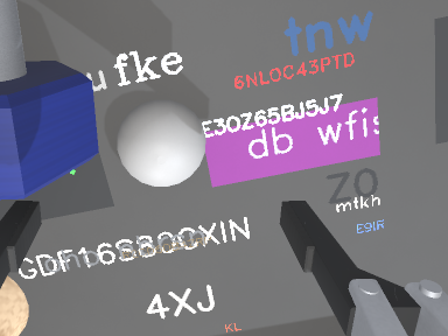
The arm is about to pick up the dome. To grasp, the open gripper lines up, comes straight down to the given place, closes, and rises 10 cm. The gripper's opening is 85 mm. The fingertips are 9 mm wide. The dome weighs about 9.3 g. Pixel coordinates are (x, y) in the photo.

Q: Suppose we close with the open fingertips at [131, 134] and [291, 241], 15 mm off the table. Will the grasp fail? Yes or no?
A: Yes
